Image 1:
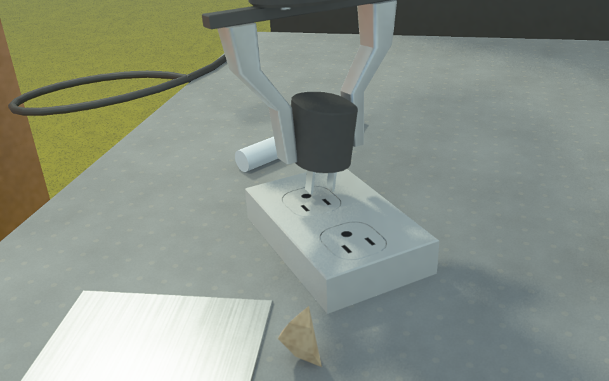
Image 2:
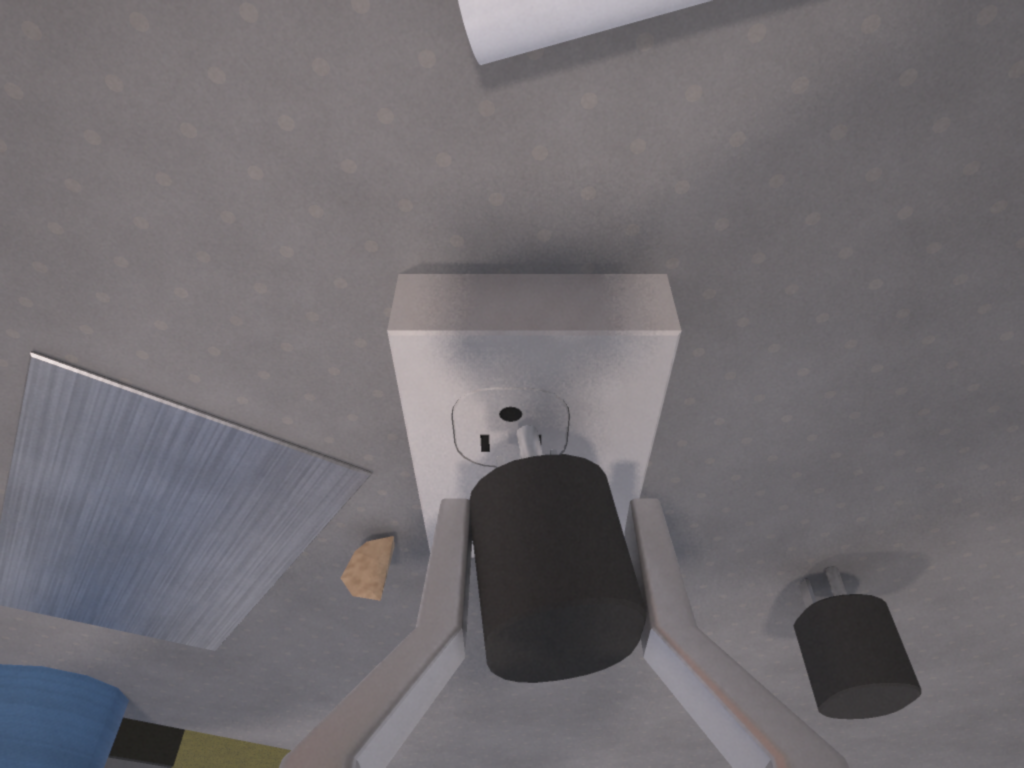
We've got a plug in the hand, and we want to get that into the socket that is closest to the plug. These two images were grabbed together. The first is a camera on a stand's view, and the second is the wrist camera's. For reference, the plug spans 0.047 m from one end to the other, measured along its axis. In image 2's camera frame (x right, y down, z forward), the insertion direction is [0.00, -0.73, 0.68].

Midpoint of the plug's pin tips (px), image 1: (315, 186)
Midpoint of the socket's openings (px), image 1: (311, 200)
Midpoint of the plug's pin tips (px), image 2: (526, 446)
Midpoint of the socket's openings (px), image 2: (510, 430)
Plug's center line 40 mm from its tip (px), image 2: (559, 612)
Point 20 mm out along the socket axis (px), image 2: (510, 501)
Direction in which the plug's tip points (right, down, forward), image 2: [-0.15, -0.72, 0.67]
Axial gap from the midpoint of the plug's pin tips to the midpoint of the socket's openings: 6.5 mm
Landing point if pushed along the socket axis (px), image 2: (526, 424)
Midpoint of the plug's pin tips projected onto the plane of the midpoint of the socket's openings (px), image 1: (315, 197)

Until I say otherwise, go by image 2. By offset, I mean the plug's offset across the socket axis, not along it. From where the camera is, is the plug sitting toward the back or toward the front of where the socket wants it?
front

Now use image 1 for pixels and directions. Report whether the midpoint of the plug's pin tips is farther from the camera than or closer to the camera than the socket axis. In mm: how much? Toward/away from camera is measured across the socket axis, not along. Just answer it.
Farther, 3.5 mm

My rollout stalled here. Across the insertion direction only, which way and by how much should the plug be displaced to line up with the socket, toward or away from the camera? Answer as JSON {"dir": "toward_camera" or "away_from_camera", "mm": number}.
{"dir": "toward_camera", "mm": 3.5}
